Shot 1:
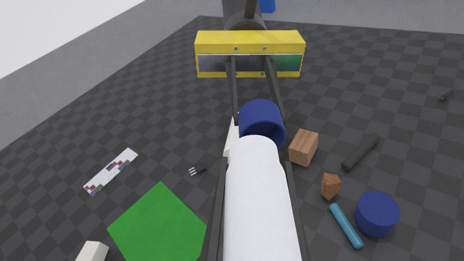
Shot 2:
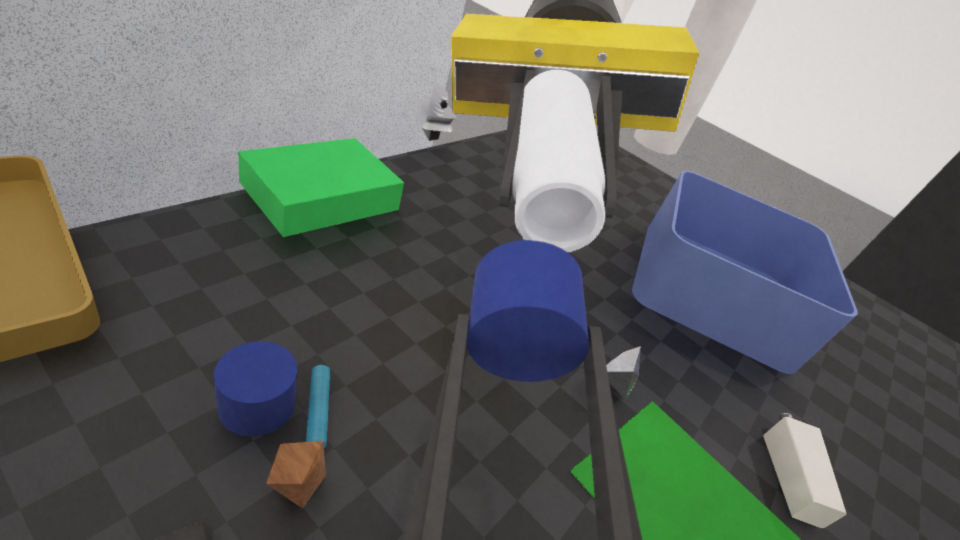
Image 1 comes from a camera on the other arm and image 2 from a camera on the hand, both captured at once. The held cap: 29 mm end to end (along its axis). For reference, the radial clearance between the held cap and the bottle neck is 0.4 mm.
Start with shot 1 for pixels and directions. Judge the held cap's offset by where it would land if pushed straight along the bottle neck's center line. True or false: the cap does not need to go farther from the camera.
True

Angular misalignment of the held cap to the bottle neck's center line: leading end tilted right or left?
Right
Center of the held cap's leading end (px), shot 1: (262, 138)
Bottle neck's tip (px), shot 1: (252, 151)
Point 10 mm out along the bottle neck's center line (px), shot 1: (252, 140)
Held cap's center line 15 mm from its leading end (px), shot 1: (260, 126)
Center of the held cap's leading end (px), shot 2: (528, 280)
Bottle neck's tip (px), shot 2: (559, 219)
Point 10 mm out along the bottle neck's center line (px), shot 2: (560, 236)
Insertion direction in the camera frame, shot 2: [0.10, -0.66, 0.75]
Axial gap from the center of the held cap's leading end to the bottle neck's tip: 23 mm
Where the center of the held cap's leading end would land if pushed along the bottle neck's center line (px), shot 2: (529, 239)
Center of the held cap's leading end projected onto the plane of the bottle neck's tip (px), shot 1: (265, 161)

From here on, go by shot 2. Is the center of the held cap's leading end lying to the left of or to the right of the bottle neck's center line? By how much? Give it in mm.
11 mm left

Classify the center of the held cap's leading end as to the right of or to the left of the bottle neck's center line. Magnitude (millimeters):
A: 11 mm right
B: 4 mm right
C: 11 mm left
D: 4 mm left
C
